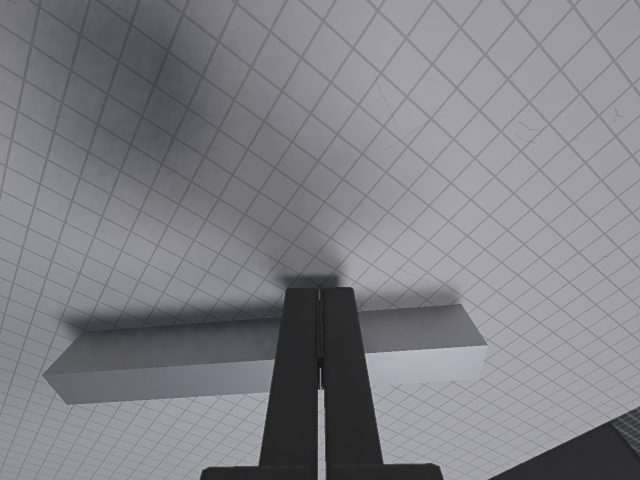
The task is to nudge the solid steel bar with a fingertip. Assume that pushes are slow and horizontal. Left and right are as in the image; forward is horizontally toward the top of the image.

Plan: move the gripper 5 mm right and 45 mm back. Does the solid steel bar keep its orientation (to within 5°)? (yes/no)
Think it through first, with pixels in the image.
The push goes from (319, 299) to (330, 370).
In the image, it goes mostly down.
The center of mass is at (267, 353). Projected to the push's height, it's at (268, 348).
The push's line passes right of the center of mass.
Pushing down, right of the center of mass, turns it clockwise.
Answer: no

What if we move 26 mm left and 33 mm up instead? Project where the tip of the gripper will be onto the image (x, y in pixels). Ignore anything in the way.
(239, 368)

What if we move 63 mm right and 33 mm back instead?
(451, 353)
